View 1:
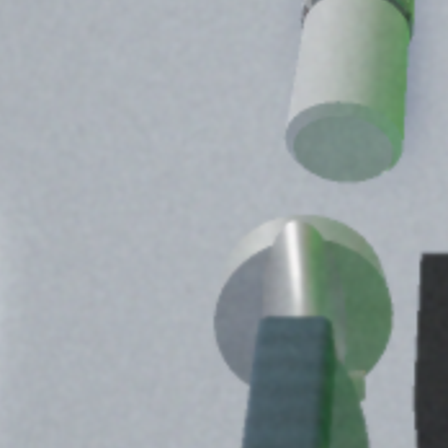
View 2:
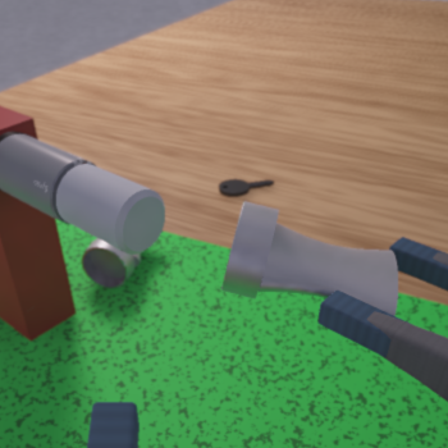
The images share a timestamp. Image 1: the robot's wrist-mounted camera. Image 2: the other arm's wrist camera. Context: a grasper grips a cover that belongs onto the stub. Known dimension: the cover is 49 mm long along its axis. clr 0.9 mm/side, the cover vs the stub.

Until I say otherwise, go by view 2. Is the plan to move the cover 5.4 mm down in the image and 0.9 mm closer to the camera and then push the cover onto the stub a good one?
Not yet. Swing the cover's back end 10° down in the image and 32° closer to the camera, pivoting on its leading end. Then make that move, and guide it straight on.
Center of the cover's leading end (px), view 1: (302, 292)
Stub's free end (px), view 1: (343, 150)
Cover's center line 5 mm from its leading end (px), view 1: (303, 305)
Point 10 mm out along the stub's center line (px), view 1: (339, 189)
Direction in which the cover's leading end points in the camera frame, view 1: [-0.16, -0.28, 0.95]
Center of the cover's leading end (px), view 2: (232, 246)
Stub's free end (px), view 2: (144, 224)
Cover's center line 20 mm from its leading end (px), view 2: (295, 262)
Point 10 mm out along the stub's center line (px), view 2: (165, 233)
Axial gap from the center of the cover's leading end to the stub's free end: 35.8 mm
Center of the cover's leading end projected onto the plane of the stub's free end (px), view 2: (152, 210)
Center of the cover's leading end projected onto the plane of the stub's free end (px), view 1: (323, 136)
